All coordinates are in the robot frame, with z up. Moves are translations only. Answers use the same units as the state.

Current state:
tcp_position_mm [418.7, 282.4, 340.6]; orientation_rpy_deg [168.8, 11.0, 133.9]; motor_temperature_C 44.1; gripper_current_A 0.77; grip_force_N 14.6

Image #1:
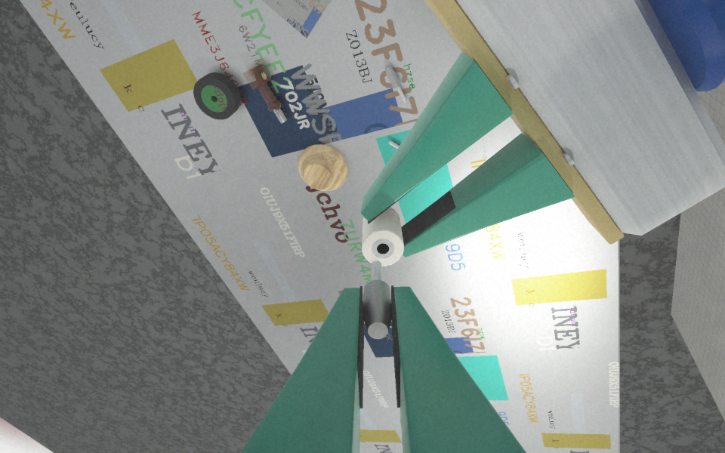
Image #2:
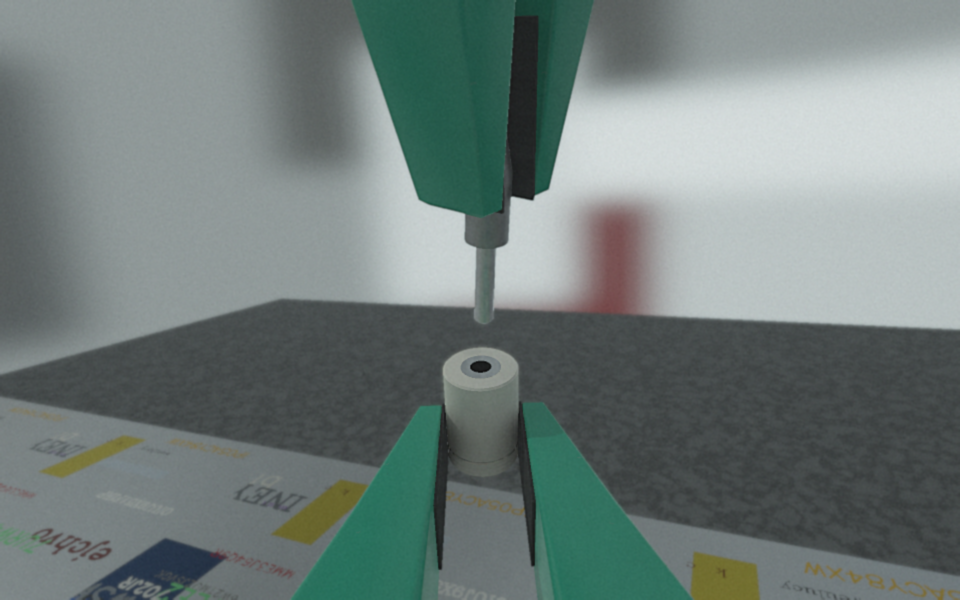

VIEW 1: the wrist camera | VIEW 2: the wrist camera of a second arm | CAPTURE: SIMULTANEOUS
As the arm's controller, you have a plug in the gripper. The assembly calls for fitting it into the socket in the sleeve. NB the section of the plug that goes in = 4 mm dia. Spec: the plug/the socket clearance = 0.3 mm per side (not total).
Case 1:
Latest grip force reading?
14.6 N
